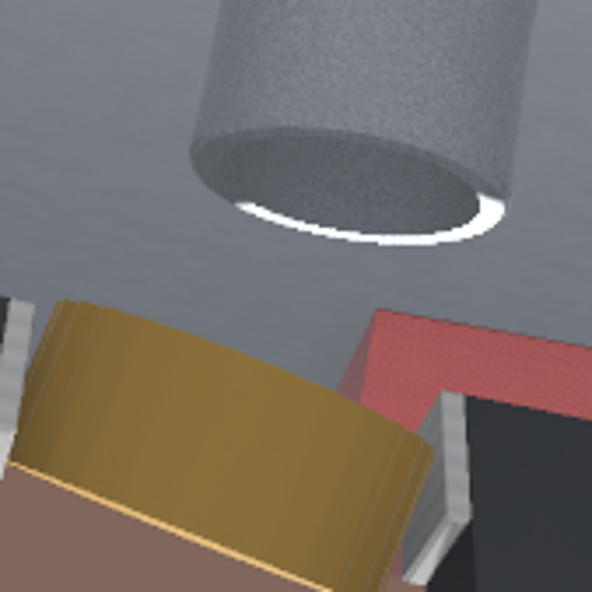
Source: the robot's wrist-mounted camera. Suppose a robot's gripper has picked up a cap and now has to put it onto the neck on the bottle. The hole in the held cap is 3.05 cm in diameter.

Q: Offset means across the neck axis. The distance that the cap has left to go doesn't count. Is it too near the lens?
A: No
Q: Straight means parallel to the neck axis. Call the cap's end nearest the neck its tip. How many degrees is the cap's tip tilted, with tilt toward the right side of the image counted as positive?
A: 11°
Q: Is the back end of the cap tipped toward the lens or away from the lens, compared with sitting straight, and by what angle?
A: Away from the lens, 6°
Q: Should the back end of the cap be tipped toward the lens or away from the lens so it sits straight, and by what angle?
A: Toward the lens, 6°
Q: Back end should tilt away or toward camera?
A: toward
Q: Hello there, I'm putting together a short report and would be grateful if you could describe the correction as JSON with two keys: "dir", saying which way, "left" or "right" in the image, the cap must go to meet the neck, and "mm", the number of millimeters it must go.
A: {"dir": "right", "mm": 6}
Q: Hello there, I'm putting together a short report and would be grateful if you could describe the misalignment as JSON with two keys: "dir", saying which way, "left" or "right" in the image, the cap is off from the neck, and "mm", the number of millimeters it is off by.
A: {"dir": "left", "mm": 6}
